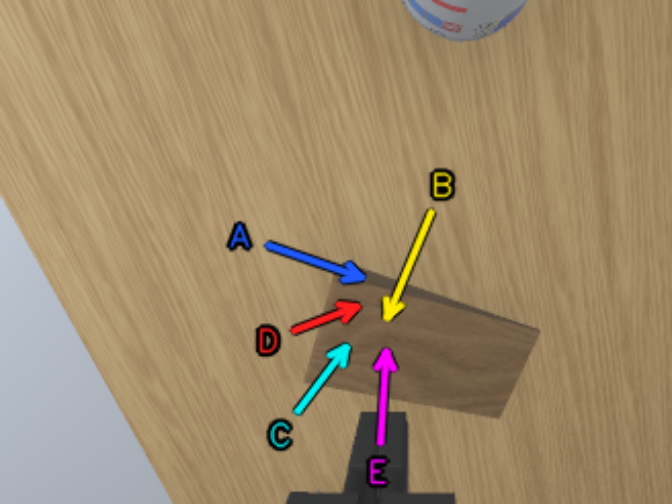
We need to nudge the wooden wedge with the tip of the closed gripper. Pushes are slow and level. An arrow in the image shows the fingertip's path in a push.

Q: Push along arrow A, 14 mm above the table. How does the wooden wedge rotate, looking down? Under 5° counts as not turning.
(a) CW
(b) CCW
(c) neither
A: a
